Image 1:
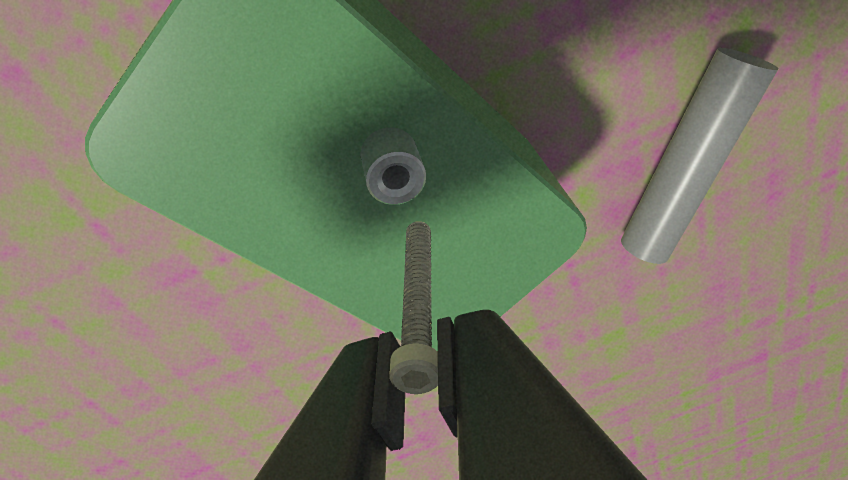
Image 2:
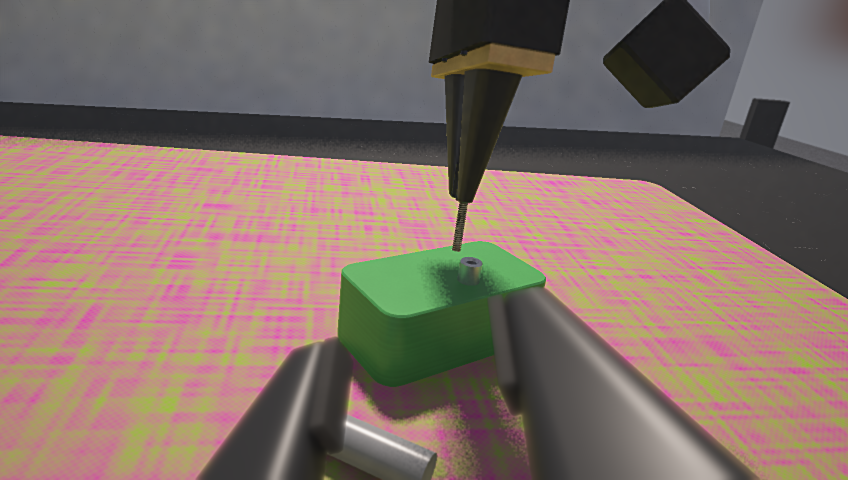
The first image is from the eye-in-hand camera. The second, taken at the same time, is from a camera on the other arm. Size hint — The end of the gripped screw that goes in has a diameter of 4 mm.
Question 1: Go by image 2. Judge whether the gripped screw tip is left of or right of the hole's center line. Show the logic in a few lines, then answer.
Leading end at [456, 250], hole at [471, 261]
Gap along the axis ≈ 4.6 mm
Pushed straight in, it lands at [454, 260]
Its miss has a component of 16.8 px left
Scale that way ≈ 2.4 px/mm
Offset = 16.8 / 2.4 = 7.0 mm
Answer: left
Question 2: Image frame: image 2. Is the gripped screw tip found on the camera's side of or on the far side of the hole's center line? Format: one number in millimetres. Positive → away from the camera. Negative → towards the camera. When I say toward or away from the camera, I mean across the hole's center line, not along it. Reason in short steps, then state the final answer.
Image 2: leading end at [456, 250], hole at [471, 261]
Image 1: leading end at [418, 230], hole at [396, 180]
Let g be the gap along the axis, d the offset away from image 2's camera, and s the offset to the right in image 2
s ≈ -7.0 mm
In image 2 it looks 3.3 mm out along the axis: 0.91 g + 0.42 d + 0.01 s = 3.3
In image 1 it looks 1.1 mm across the axis (right is positive): -0.99 d + 0.14 s = 1.1
Solving: g = 4.7 mm, d = -2.1 mm
Answer: -2.1
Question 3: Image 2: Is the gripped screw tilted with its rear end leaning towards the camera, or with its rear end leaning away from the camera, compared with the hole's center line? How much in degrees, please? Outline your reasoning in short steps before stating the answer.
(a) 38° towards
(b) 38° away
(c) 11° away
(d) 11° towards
If it were straight, the gripped screw would be seen about 66° from end-on
It's seen about 77° from end-on
Its rear end leans 77 - 66 = 11° away from the camera, so its leading end points towards the camera
Answer: c
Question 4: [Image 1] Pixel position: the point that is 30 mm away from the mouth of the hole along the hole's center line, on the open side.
[435, 310]
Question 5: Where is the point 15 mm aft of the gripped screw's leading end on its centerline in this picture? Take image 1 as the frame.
[417, 295]
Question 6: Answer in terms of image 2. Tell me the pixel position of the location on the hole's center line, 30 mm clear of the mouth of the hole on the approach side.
[482, 193]
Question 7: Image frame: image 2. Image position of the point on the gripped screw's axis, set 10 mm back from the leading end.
[459, 227]
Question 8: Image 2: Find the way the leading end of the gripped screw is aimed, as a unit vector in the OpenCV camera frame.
[-0.14, 0.97, 0.21]
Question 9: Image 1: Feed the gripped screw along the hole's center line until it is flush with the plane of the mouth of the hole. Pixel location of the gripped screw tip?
[413, 214]
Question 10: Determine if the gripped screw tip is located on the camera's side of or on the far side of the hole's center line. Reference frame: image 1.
far side
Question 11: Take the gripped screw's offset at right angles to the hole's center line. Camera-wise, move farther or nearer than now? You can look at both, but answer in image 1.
Nearer
